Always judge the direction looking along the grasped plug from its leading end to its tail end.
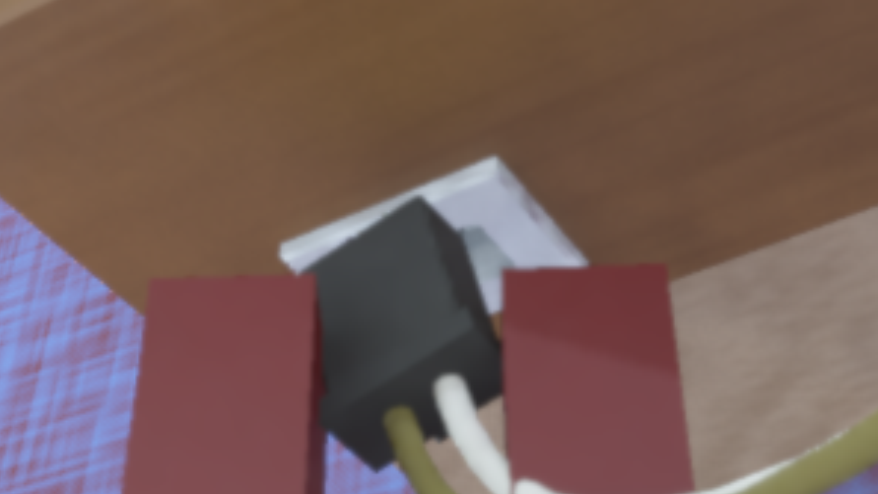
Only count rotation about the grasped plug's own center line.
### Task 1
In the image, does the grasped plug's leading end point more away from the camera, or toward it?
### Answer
away
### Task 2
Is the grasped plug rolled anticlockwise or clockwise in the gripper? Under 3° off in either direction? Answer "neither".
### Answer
clockwise
